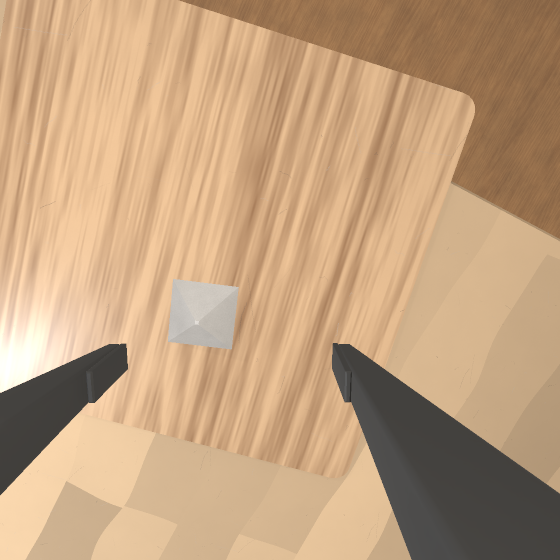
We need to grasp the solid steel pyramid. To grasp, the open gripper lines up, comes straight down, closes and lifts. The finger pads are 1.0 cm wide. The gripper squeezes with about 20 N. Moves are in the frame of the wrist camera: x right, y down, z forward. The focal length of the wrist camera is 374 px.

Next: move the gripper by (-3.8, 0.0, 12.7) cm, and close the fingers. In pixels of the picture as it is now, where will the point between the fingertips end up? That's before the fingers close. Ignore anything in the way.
(200, 319)

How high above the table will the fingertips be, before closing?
1.4 cm

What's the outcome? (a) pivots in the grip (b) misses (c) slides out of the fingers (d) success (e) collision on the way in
c
